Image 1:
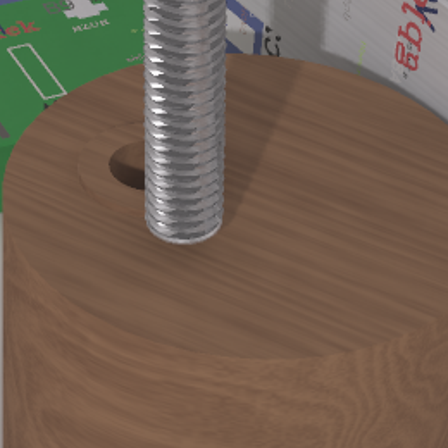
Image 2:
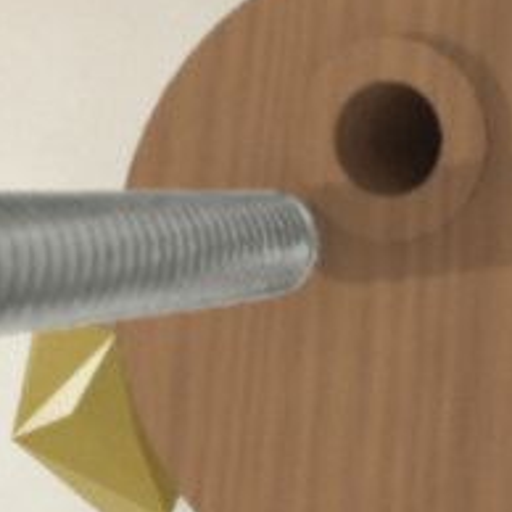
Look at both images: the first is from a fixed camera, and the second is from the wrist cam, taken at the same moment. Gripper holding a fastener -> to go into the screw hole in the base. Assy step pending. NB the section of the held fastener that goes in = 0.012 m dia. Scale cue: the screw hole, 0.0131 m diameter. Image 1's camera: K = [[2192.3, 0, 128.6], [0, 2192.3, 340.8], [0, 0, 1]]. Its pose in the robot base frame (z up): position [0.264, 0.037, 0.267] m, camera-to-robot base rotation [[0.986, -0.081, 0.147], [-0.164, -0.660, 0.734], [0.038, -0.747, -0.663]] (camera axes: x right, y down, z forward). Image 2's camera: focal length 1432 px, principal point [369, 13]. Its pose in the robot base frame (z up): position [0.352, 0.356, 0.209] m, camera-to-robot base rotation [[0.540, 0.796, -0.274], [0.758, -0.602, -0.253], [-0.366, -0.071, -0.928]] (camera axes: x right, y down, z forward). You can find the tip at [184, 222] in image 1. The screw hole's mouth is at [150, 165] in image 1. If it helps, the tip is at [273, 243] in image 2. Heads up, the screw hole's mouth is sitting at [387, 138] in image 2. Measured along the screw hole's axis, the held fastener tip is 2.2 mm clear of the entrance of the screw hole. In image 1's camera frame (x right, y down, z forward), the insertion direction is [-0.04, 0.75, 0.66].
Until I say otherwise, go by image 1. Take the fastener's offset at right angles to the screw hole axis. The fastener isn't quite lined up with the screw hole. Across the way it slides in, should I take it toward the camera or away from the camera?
away
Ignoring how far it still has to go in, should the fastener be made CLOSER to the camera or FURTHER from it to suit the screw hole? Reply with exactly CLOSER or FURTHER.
FURTHER
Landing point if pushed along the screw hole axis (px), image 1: [183, 233]
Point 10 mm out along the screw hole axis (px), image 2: [353, 139]
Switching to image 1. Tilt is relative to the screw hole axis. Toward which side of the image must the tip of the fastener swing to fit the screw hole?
Left
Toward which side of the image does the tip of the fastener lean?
Right
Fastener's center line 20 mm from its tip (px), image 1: [184, 115]
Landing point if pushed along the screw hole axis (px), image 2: [281, 242]
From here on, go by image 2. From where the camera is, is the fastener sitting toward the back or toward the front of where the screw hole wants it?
back
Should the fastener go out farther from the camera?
No
